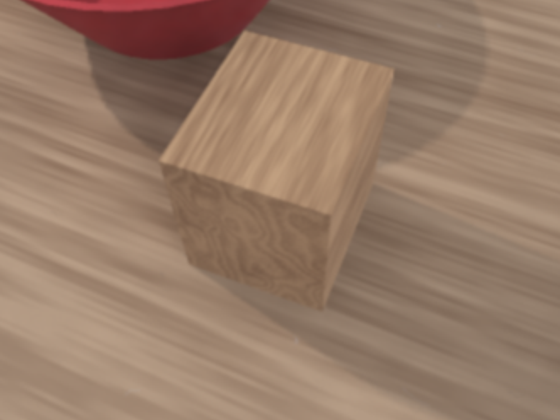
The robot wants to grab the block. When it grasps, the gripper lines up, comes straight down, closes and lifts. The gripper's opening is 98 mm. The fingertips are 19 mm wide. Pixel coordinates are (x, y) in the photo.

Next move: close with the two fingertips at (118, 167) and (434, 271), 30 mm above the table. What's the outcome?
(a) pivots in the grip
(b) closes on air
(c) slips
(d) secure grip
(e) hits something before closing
d
